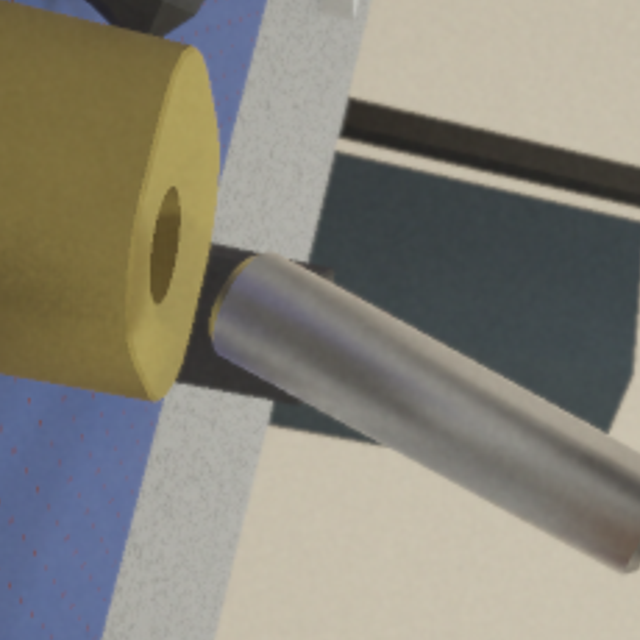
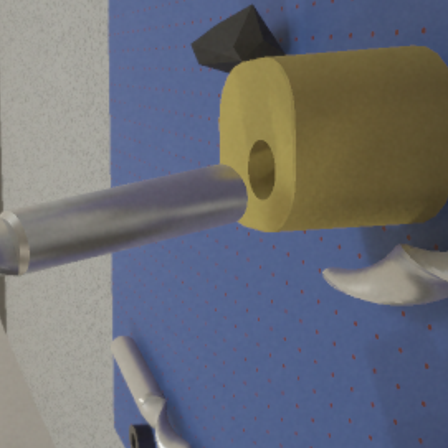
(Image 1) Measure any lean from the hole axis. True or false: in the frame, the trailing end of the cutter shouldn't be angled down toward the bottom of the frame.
True
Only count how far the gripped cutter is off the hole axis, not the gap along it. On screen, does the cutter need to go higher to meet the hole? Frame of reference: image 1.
Yes
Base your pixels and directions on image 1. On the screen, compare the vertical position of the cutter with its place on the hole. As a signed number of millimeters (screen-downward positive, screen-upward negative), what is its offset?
+4 mm
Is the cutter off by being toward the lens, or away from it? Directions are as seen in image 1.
Toward the lens, 6 mm.
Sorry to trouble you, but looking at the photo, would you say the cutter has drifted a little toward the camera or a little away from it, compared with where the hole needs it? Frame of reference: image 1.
toward
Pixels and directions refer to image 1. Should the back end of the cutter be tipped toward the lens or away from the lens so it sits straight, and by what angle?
Away from the lens, 14°
